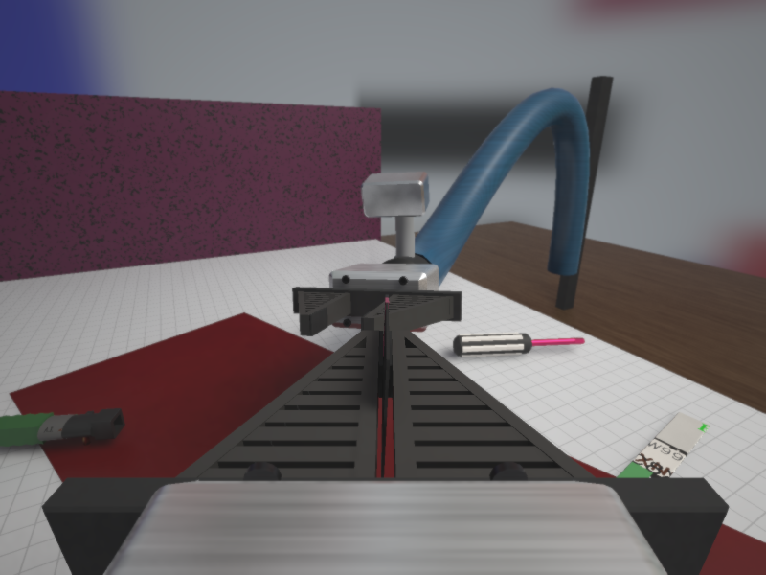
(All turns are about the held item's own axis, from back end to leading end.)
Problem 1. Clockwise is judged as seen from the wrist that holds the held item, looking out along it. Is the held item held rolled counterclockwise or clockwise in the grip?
clockwise

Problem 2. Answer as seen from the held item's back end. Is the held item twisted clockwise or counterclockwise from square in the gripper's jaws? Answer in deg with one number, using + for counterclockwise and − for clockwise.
-2.5
